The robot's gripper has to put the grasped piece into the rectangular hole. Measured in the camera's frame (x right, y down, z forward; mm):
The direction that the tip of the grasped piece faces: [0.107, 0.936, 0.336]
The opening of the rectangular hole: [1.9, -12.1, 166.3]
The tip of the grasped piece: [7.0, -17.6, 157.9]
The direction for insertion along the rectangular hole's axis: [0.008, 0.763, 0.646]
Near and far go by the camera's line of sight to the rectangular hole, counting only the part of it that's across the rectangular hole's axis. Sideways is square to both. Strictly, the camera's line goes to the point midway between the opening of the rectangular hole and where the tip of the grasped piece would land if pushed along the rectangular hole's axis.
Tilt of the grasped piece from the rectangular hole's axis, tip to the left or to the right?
right

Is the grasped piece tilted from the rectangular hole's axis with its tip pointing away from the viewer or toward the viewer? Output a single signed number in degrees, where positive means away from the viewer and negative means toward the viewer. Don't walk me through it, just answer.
-20

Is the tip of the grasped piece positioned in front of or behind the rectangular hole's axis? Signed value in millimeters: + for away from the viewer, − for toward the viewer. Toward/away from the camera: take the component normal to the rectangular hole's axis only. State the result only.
-2.7

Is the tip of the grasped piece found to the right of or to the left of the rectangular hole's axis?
right
